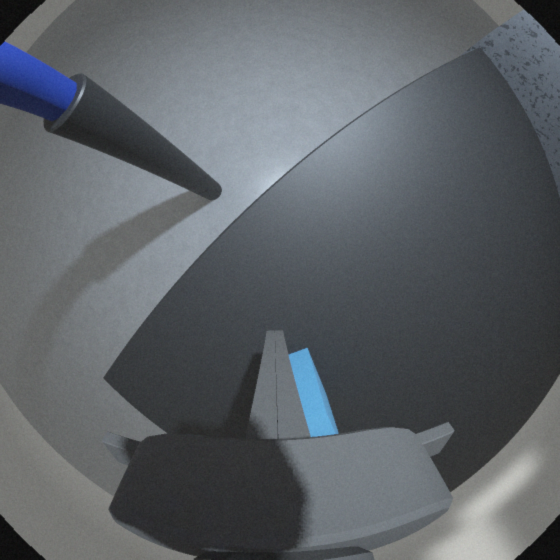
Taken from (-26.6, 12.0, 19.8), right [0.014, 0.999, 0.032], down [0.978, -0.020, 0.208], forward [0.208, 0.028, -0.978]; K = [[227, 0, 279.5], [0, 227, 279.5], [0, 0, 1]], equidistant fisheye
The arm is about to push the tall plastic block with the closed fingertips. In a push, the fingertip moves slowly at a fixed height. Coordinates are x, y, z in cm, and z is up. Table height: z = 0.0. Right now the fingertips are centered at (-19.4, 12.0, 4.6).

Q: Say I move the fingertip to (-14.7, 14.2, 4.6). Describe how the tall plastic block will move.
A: It slides along with almost no turn.

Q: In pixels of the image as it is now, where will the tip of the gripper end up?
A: (301, 382)

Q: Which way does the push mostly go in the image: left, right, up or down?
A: down

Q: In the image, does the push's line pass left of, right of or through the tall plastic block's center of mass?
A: Through it

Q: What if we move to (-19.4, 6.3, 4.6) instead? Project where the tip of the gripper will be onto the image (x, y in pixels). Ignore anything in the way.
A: (199, 332)

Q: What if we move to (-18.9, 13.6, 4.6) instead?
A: (296, 338)

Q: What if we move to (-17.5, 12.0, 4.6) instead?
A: (275, 355)

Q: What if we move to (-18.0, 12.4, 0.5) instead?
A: (278, 327)

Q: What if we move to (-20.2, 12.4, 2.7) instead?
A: (278, 314)

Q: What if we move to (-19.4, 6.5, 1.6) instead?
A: (212, 317)

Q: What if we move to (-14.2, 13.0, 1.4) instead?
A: (285, 367)
